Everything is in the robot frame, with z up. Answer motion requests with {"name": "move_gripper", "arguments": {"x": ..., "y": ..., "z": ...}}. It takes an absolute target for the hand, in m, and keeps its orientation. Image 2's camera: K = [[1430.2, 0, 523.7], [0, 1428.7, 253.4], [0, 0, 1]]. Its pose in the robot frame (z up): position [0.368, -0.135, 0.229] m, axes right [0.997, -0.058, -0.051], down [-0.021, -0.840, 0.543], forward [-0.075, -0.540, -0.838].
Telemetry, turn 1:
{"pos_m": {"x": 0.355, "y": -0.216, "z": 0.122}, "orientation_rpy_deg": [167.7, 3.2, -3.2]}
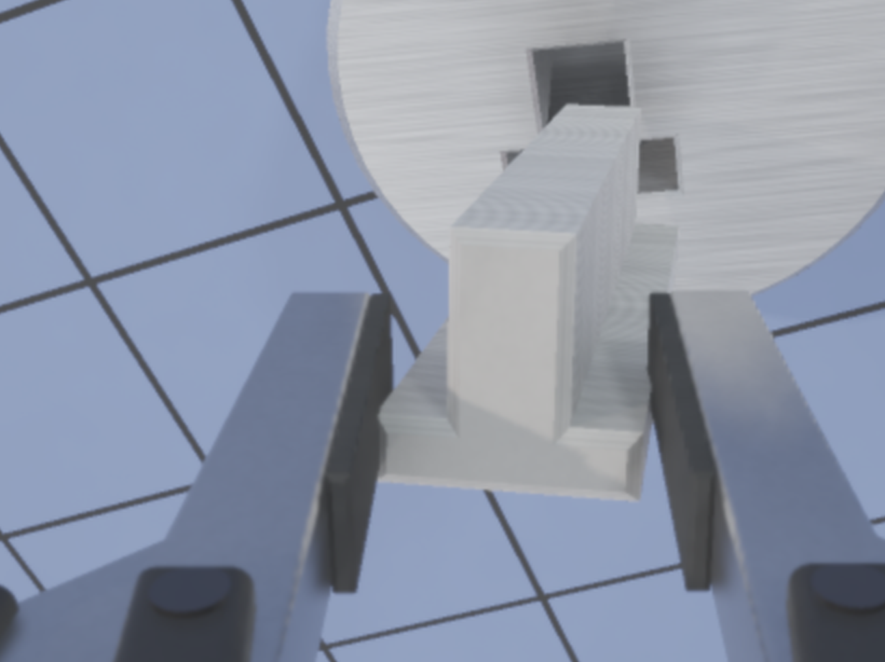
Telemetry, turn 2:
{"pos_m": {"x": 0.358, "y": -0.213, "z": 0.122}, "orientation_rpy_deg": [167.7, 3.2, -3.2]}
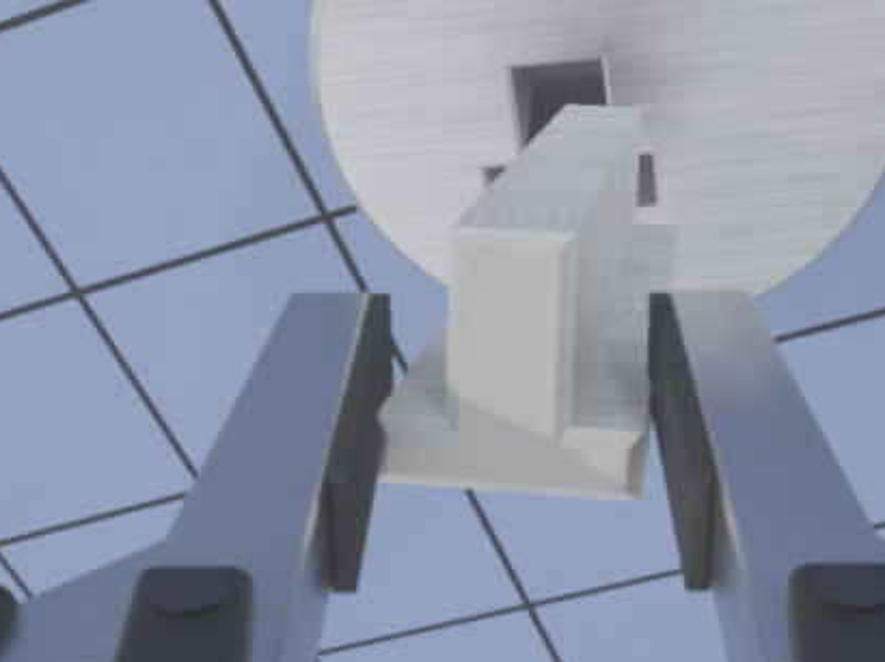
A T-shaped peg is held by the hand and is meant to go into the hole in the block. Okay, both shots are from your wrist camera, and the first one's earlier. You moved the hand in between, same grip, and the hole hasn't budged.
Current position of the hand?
{"x": 0.358, "y": -0.213, "z": 0.122}

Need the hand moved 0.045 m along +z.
{"name": "move_gripper", "arguments": {"x": 0.358, "y": -0.213, "z": 0.167}}

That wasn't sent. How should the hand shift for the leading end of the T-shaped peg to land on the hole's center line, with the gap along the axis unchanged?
{"name": "move_gripper", "arguments": {"x": 0.353, "y": -0.214, "z": 0.122}}

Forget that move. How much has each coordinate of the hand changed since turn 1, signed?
{"x": 0.003, "y": 0.003, "z": 0.000}
